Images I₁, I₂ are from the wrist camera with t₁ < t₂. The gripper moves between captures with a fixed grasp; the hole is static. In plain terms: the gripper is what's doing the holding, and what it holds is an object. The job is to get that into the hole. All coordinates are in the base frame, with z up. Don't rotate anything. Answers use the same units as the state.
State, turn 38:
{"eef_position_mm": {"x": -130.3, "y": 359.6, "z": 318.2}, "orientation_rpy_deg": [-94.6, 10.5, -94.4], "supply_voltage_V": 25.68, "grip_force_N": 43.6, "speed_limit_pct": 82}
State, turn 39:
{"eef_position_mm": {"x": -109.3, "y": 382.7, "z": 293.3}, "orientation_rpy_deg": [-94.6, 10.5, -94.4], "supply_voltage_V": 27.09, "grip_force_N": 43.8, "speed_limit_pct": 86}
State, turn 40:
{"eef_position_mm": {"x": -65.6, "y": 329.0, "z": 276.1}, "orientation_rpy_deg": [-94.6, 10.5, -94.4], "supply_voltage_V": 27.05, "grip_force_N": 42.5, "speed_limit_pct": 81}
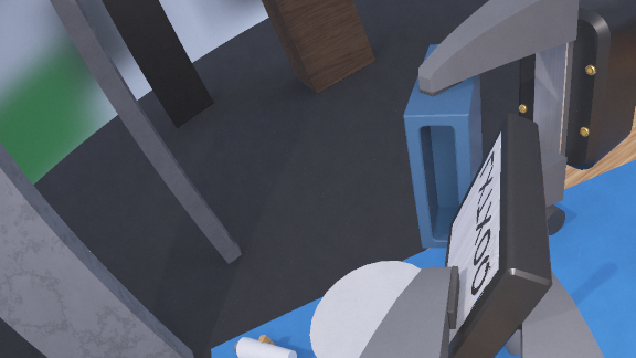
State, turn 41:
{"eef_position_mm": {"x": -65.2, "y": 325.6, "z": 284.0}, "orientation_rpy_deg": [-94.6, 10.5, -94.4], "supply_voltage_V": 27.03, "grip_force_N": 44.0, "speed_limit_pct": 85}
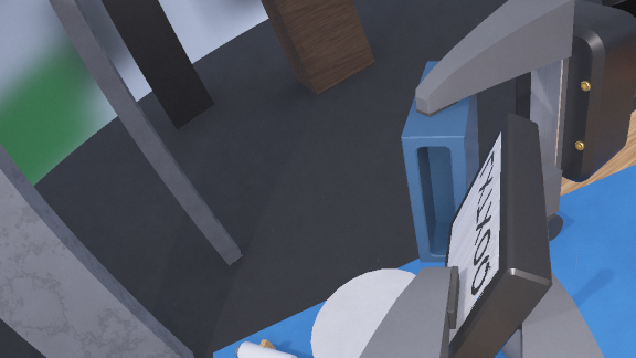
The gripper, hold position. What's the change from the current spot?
{"x": 0.0, "y": 0.0, "z": 0.0}
